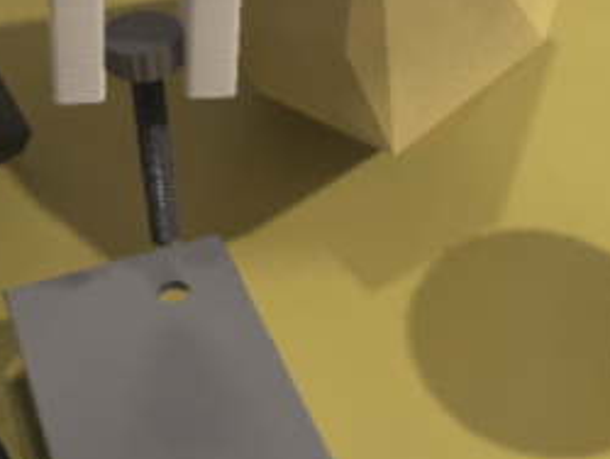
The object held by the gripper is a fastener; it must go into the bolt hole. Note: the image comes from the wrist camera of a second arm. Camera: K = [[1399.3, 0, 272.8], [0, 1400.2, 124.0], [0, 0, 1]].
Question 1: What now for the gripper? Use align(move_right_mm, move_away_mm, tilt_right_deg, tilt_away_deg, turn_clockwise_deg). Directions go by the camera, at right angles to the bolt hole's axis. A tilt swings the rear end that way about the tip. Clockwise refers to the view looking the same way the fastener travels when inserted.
align(0.0, 0.0, 0, 0, 0)
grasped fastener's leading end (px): x=166, y=238
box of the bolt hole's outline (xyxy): [156, 280, 189, 302]
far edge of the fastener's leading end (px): x=164, y=228
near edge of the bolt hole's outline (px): x=174, y=302
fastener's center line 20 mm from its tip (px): x=153, y=134
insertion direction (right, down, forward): [0.05, 0.81, 0.58]
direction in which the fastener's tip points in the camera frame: [0.05, 0.81, 0.58]
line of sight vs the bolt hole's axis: 48°
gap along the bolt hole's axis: 11 mm
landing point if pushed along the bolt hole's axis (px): x=172, y=291
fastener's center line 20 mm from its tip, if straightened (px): x=153, y=134
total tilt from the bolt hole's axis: 0°
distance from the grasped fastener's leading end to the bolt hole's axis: 0 mm
